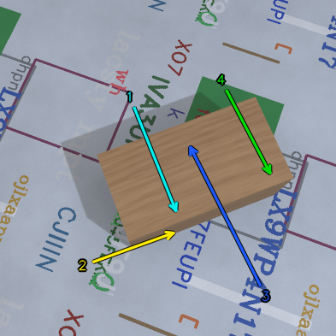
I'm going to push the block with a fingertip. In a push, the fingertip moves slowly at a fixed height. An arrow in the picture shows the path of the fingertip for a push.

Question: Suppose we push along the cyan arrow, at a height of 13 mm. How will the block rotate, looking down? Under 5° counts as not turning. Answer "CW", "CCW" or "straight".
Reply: CCW
